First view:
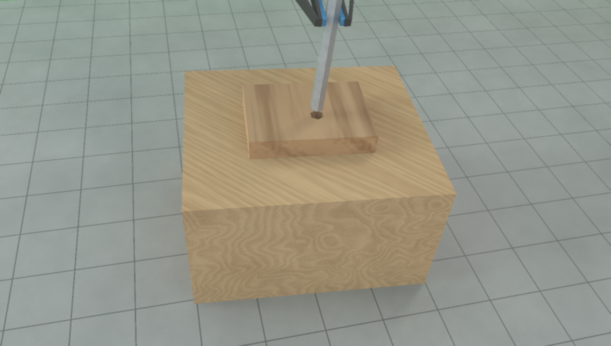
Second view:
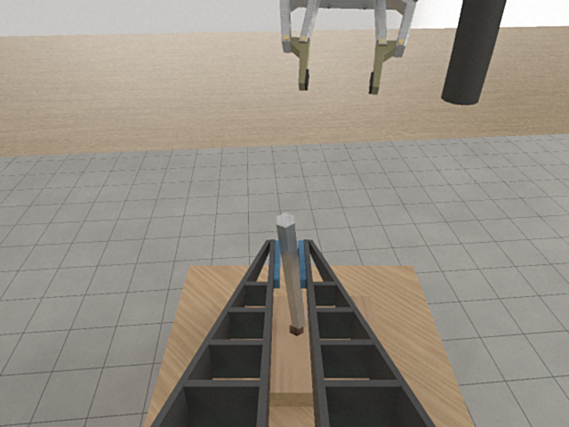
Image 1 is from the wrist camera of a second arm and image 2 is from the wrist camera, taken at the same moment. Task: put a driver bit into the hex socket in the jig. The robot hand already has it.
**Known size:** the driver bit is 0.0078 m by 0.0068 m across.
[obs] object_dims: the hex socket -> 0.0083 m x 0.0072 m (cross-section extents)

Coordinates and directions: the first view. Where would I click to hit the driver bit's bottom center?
x=316, y=108
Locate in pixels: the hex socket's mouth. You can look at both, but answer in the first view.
x=317, y=114
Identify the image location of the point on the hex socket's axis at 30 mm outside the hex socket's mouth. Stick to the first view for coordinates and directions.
x=321, y=69
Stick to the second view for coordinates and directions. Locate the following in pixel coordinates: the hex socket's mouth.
x=296, y=329
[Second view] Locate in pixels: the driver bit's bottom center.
x=298, y=322
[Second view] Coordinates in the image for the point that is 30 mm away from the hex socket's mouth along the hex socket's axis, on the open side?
x=297, y=288
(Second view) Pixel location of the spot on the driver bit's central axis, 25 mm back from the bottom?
x=294, y=292
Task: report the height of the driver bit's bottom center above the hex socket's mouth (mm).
4.8
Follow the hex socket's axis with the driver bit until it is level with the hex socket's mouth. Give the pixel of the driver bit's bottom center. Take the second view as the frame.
x=298, y=328
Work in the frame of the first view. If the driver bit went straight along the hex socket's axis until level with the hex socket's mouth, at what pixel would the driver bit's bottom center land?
x=315, y=115
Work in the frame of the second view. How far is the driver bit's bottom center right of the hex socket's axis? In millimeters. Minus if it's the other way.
+1.0
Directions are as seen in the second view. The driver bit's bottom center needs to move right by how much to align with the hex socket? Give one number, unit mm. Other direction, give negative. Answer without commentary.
-1.0
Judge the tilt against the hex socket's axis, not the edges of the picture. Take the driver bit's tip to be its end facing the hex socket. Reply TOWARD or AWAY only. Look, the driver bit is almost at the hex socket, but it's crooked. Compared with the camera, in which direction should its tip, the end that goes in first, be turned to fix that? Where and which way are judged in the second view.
TOWARD
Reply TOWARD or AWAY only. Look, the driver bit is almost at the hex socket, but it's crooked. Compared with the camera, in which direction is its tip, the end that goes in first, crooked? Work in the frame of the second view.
AWAY
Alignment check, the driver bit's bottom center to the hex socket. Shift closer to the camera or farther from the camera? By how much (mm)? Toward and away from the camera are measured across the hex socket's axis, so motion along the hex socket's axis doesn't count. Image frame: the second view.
0.7 mm closer
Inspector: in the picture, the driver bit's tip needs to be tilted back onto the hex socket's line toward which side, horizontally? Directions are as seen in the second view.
Left
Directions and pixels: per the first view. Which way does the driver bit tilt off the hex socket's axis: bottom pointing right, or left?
Left
